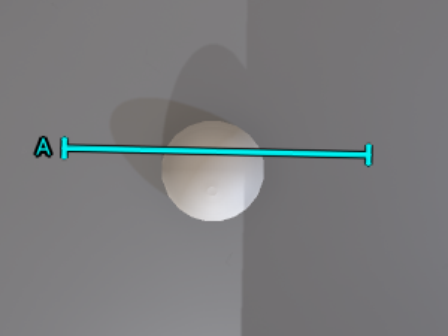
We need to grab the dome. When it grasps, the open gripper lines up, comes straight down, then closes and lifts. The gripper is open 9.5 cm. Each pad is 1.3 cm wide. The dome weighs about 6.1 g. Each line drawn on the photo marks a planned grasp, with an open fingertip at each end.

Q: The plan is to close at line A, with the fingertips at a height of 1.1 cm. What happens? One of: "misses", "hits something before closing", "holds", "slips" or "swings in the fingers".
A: slips
